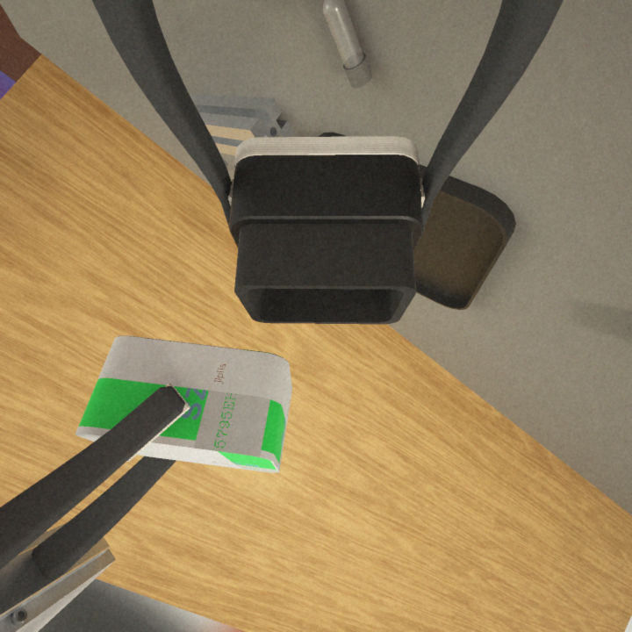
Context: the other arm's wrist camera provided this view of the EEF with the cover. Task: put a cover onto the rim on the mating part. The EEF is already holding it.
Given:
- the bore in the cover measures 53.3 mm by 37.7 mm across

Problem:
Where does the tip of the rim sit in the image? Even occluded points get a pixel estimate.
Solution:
(324, 307)
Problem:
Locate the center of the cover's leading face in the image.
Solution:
(211, 367)
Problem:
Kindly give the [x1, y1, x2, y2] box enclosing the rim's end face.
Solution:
[230, 285, 420, 324]
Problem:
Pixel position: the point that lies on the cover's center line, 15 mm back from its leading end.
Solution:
(199, 410)
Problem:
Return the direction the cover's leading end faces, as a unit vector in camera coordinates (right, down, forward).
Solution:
[0.12, -0.87, 0.47]
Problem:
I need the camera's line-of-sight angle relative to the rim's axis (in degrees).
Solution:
71.0
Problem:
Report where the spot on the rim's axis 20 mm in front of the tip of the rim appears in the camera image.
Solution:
(324, 370)
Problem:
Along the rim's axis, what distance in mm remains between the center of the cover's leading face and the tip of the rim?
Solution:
16.8 mm
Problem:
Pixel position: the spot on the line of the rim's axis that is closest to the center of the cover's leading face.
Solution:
(324, 359)
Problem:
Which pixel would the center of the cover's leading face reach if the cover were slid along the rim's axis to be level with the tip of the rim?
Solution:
(216, 320)
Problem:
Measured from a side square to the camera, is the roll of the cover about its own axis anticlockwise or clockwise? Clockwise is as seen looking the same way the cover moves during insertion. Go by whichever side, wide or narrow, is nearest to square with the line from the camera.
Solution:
anticlockwise
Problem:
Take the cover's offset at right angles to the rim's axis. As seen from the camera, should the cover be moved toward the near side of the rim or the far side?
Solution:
near
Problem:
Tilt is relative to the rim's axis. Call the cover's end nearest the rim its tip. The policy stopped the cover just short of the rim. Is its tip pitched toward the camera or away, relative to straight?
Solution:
Its tip is pitched away from the camera.
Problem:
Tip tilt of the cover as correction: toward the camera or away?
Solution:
As correction, the tip should be tilted 9.7° toward the camera.
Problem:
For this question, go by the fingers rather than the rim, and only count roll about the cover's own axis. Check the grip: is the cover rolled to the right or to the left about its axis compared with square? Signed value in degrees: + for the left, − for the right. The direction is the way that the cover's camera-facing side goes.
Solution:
-0.1
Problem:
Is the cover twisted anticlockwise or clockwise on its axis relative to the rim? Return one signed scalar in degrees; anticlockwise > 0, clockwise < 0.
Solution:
-1.9
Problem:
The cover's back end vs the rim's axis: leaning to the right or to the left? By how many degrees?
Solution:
7.3° left
